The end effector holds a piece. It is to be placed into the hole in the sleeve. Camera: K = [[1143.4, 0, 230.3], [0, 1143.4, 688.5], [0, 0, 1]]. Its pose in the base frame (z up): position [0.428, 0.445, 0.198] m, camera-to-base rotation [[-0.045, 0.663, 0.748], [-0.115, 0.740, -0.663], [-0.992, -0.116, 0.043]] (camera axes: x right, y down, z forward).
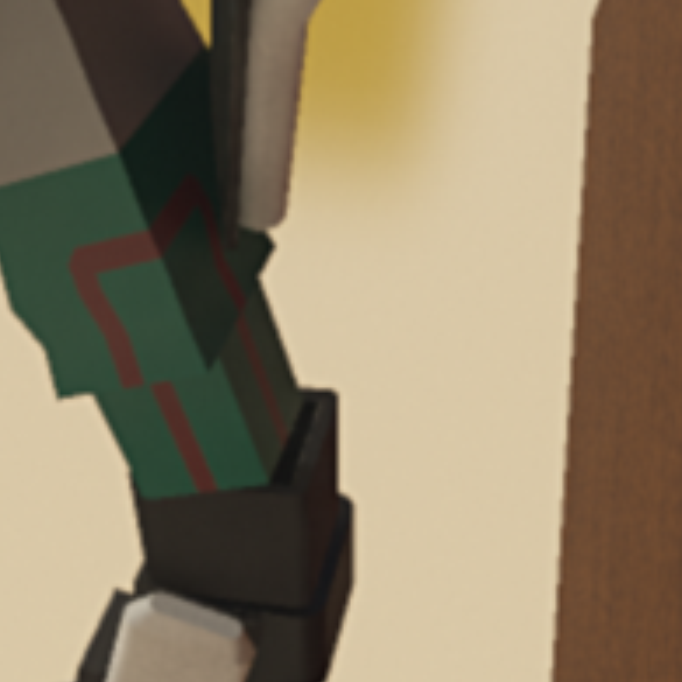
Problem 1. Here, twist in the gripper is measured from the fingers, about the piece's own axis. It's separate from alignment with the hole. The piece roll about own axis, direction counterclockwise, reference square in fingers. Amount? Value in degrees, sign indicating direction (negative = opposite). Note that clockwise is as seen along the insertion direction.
-24
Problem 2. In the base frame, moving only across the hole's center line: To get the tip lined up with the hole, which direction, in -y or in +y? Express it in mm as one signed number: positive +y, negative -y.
-9
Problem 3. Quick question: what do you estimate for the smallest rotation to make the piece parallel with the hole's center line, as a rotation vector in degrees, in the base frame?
[0, -16, -3]
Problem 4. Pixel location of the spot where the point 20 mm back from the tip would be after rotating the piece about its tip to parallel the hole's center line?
(202, 221)
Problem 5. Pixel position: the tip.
(225, 451)
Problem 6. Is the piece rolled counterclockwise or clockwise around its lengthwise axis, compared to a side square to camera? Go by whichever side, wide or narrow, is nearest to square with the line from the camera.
clockwise
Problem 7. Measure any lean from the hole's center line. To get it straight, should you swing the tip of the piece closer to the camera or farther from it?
farther
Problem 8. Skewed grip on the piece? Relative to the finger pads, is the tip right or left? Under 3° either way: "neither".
right
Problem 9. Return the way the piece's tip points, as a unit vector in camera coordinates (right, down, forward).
[0.34, 0.69, 0.64]
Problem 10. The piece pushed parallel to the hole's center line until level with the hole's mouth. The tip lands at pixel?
(230, 494)
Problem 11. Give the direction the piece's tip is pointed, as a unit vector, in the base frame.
[0.92, 0.05, -0.39]
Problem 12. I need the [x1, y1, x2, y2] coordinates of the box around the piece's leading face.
[148, 405, 301, 499]
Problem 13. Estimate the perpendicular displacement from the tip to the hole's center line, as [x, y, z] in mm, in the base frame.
[0.1, -9.1, 0.5]
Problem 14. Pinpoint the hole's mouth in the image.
(235, 432)
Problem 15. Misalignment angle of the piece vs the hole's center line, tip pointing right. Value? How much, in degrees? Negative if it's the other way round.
15
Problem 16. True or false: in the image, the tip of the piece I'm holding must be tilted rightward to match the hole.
False
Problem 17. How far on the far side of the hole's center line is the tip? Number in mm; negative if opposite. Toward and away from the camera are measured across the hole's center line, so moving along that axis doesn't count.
-9
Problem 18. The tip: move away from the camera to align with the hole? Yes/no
yes
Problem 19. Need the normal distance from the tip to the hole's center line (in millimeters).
9
